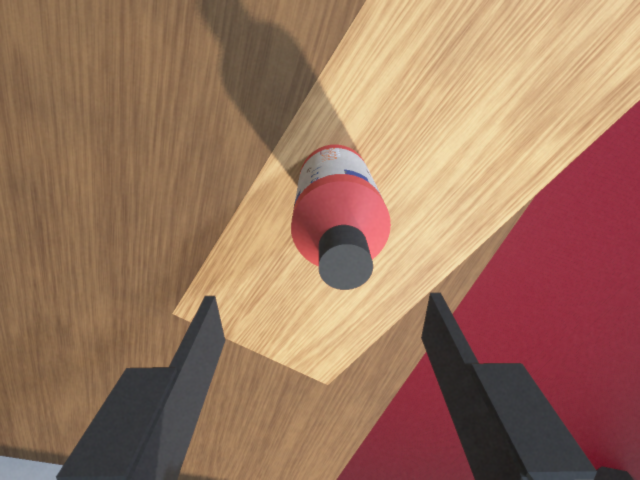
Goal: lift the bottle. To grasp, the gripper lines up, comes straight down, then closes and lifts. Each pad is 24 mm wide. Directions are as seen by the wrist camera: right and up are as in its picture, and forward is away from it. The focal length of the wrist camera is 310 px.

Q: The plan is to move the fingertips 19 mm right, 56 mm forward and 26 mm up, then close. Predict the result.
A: It's held firmly, and lifts cleanly.

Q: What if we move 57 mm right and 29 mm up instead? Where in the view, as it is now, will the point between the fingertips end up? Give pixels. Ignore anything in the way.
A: [465, 242]

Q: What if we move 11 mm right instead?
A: [349, 316]

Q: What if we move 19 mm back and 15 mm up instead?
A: [323, 285]

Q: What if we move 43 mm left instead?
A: [214, 316]

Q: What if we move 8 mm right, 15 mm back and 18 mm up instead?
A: [344, 274]

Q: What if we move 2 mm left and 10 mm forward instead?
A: [317, 310]

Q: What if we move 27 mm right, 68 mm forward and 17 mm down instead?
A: [365, 316]

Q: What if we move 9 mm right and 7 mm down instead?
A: [346, 333]
